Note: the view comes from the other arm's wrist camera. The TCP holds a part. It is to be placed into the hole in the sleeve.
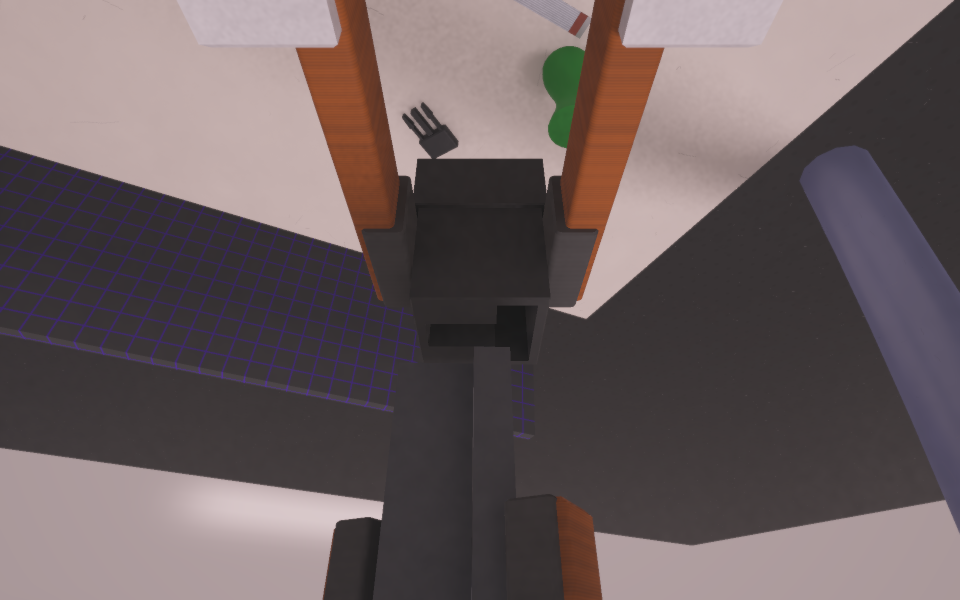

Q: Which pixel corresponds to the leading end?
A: (453, 372)
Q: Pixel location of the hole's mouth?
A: (480, 335)
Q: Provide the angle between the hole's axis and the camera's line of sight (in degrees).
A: 59
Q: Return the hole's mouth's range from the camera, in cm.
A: 12.0 cm
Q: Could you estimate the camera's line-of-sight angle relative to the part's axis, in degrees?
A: 63
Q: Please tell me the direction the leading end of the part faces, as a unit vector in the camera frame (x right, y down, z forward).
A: [0.00, -0.82, 0.58]
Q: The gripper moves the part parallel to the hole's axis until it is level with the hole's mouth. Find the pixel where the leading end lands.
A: (454, 336)
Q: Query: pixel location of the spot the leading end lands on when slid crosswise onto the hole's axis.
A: (480, 371)
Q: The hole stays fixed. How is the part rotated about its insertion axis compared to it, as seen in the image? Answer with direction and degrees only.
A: clockwise 2 degrees
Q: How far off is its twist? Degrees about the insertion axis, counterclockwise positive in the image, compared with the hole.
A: -2
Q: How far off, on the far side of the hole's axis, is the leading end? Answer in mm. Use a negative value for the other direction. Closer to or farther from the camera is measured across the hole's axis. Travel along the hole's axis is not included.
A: 1
